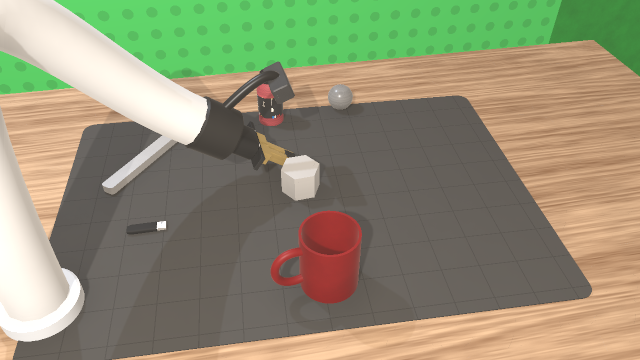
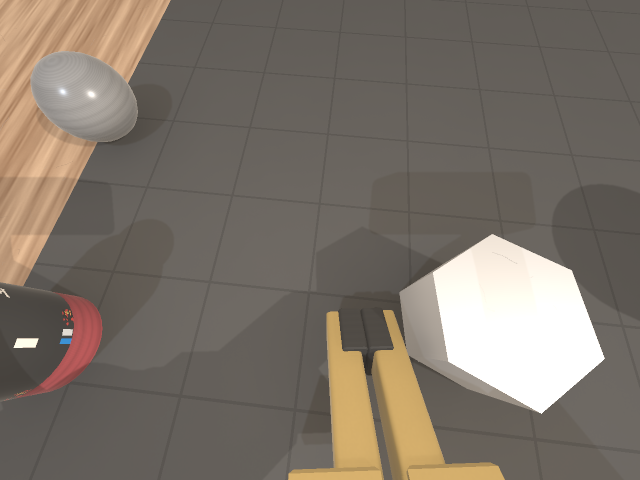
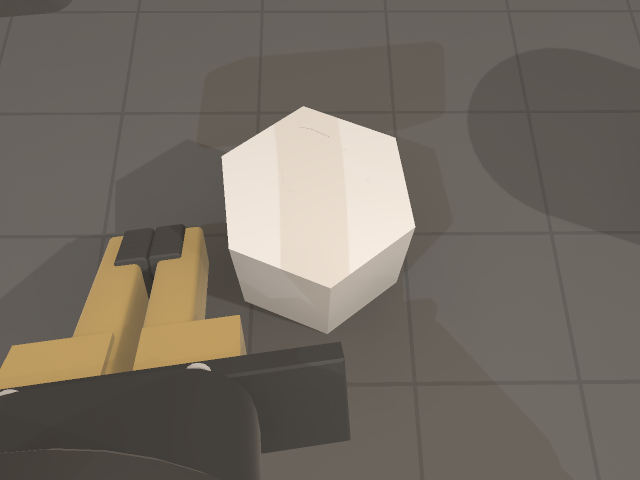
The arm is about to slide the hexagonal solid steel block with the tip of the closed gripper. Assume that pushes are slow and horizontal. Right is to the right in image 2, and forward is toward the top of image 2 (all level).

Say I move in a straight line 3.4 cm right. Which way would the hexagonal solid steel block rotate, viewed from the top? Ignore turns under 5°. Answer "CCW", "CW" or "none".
none

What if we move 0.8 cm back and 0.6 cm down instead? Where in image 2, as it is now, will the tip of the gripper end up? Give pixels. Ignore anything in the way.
(357, 341)
